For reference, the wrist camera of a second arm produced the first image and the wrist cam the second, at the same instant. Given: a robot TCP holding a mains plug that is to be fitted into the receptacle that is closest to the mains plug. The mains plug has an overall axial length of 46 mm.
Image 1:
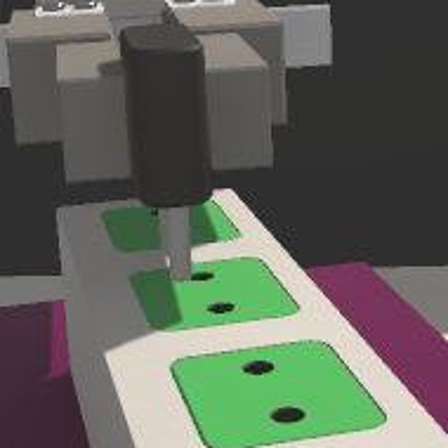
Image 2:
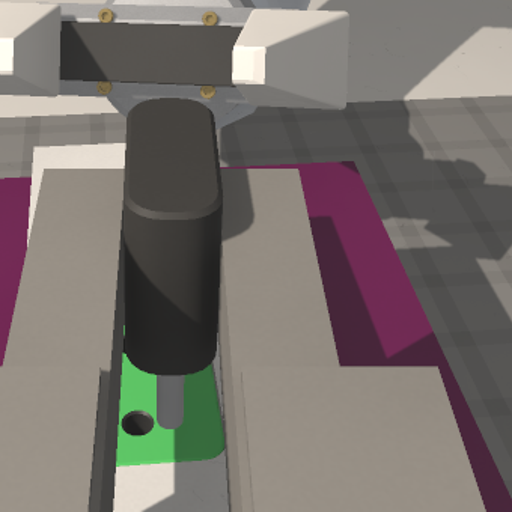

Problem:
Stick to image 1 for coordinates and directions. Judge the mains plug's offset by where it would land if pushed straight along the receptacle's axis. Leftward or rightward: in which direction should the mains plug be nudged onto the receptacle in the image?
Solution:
Rightward
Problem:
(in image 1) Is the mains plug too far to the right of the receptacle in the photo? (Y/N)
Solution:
N
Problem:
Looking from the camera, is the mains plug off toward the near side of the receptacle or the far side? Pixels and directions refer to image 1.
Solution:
Far side
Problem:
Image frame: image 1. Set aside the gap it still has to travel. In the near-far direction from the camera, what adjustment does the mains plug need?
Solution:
Move it nearer the camera.
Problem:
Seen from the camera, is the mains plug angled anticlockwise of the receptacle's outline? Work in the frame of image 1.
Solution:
No
